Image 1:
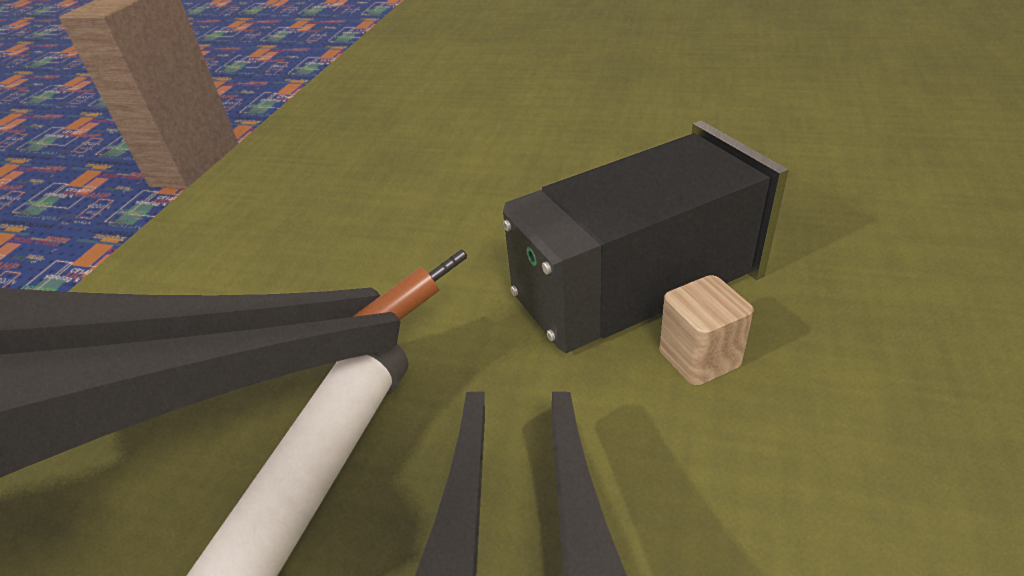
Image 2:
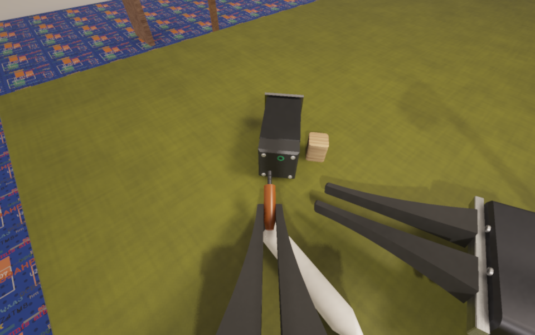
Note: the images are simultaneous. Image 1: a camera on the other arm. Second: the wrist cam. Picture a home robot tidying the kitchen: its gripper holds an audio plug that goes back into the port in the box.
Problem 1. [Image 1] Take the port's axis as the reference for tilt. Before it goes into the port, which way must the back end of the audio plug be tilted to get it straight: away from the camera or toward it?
The back end must be tilted 5° toward the camera.

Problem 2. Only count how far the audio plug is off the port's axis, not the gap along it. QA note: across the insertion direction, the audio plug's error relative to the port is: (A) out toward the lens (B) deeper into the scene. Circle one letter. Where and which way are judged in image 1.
B

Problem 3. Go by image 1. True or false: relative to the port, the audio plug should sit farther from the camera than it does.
False

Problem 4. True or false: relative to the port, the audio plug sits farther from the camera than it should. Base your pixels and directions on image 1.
True

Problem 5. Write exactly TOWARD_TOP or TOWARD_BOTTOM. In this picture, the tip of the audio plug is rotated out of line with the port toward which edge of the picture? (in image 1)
TOWARD_TOP

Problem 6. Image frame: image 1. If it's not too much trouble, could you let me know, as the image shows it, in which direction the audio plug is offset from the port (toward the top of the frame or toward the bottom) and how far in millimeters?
Toward the top of the frame, 9 mm

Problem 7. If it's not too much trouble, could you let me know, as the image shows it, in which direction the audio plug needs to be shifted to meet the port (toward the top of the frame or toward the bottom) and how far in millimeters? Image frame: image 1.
Toward the bottom of the frame, 9 mm

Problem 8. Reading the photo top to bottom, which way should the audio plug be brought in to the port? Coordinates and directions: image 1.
Toward the bottom
